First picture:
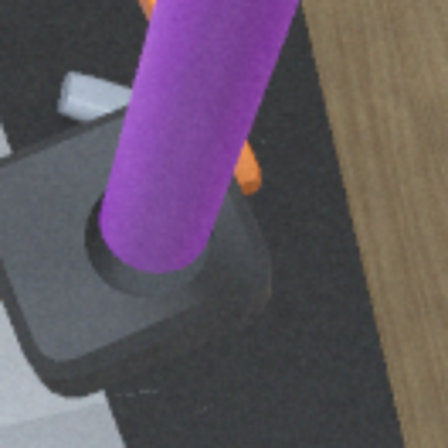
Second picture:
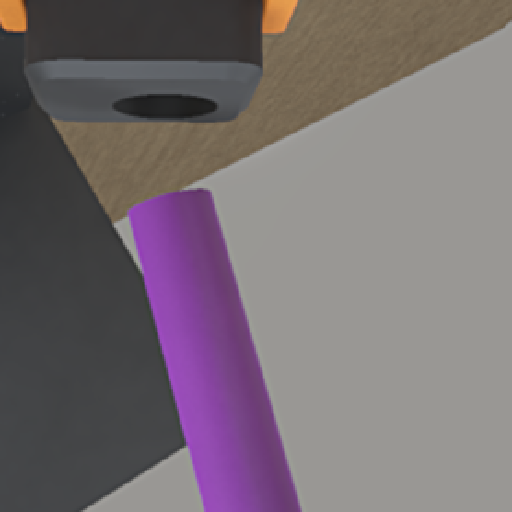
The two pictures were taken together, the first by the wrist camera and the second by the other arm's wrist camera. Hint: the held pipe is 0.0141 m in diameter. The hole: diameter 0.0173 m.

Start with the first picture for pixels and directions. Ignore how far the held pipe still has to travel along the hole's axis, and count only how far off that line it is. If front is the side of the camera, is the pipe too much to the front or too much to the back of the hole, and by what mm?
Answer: Too much to the front, 2.8 mm.

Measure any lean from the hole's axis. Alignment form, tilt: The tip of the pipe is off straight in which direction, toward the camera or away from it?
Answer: The tip is off straight by 8° toward the camera.
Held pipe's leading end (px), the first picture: [155, 221]
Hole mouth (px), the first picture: [148, 235]
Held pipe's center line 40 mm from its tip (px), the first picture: [207, 59]
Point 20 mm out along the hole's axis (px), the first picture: [138, 193]
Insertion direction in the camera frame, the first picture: [-0.01, 0.35, 0.94]
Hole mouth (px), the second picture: [165, 107]
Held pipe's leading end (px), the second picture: [169, 203]
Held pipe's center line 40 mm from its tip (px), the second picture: [236, 451]
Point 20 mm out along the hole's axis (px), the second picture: [164, 229]
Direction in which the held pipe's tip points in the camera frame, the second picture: [-0.25, -0.93, 0.27]
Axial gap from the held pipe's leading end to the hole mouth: 15.4 mm
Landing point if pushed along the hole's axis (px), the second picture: [169, 111]
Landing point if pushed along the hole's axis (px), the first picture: [162, 252]

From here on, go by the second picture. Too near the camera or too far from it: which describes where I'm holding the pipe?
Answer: Too far from it.
